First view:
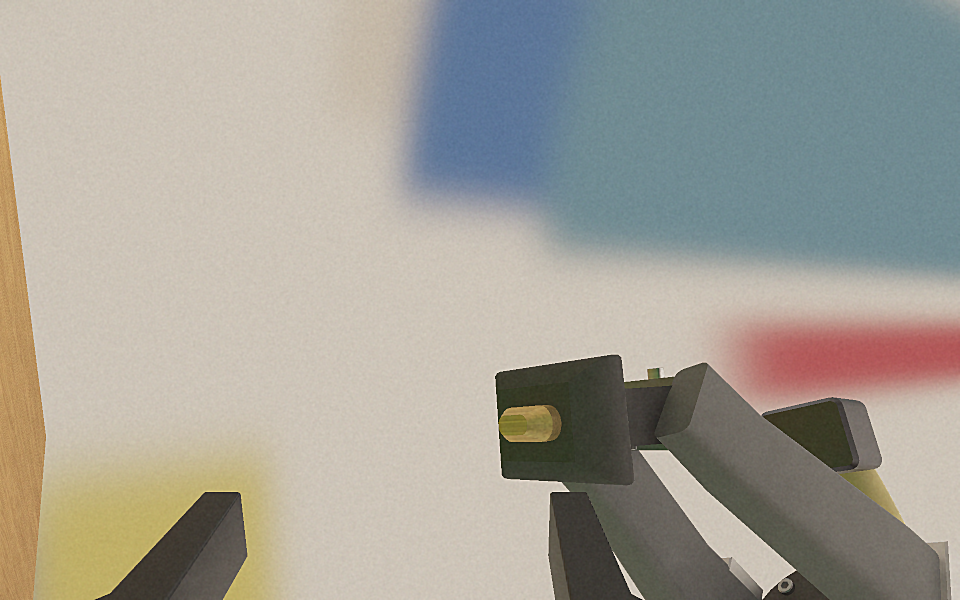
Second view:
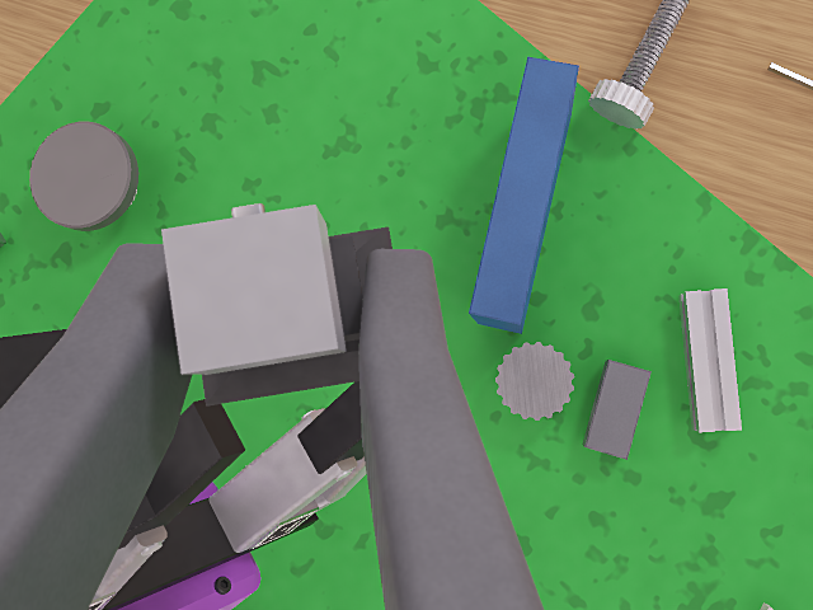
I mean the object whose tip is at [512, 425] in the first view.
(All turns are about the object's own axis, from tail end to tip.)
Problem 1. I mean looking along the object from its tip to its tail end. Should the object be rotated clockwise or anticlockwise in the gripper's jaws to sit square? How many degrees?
10.5 degrees anticlockwise
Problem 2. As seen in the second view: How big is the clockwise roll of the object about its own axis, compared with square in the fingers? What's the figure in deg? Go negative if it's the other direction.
-10.5
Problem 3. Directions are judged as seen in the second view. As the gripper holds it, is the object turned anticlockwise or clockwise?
anticlockwise
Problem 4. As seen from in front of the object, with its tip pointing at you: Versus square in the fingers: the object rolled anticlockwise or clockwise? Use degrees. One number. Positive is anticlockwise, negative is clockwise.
-10.5
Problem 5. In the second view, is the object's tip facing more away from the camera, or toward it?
away
